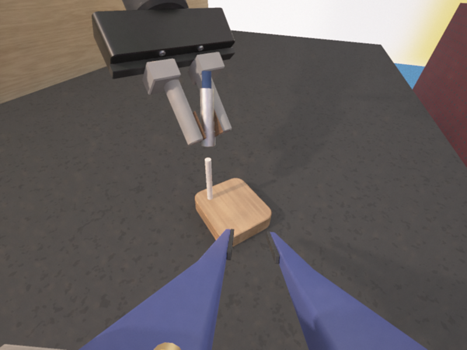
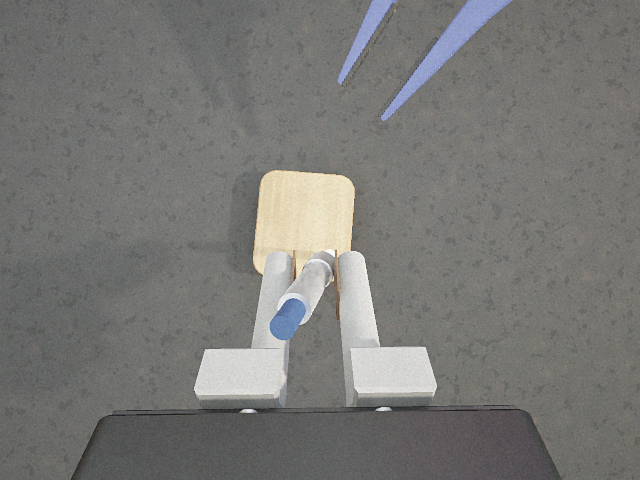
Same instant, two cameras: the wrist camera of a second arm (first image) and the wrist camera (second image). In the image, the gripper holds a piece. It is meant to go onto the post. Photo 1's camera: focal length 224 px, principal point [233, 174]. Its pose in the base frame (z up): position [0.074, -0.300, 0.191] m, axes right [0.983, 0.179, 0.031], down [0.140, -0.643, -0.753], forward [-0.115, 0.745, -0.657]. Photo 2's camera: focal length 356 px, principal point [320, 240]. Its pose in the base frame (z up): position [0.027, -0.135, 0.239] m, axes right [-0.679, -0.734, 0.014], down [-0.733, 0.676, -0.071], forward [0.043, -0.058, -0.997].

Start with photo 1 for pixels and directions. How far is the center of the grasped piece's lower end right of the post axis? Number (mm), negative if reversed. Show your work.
Leading end at [207, 145], post at [208, 159]
Gap along the axis ≈ 11.2 mm
Pushed straight on, it lands at [208, 155]
Its miss has a component of 0.6 px right
Scale that way ≈ 1.1 px/mm
Offset = 0.6 / 1.1 = 0.5 mm
Answer: 0.5

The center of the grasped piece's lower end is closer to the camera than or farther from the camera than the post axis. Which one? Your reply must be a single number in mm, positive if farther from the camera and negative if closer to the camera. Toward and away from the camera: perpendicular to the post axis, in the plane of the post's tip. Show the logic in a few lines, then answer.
Leading end at [207, 145], post at [208, 159]
Gap along the axis ≈ 11.2 mm
Pushed straight on, it lands at [208, 155]
Its miss has a component of 4.0 px farther from the camera
Scale that way ≈ 0.65 px/mm
Offset = 4.0 / 0.65 = 6.2 mm
Answer: 6.2

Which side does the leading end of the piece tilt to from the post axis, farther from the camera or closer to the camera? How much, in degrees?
22° closer

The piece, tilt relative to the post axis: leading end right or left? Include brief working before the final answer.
Leading end at [207, 145]
50 mm back along its center line: [206, 84]
If it were straight, that would be at [204, 88]
The difference has a component of 2.2 px right
At about 1.29 px/mm, that's 2.2 / 1.29 = 1.7 mm
Its tail end leans asin(1.7 / 50) = 2° that way, so its leading end points left
Answer: left
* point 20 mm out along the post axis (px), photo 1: [206, 140]
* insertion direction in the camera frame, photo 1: [-0.03, 0.75, 0.66]
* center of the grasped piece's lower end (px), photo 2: [322, 265]
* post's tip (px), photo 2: [329, 254]
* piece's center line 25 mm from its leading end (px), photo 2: [310, 284]
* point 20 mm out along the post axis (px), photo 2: [331, 253]
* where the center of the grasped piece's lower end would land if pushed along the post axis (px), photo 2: [322, 265]

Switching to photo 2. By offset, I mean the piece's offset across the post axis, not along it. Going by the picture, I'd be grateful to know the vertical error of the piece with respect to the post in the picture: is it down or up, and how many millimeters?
Down, 5.0 mm

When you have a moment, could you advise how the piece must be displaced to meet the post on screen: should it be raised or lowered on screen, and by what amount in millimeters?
Raised, 5.0 mm
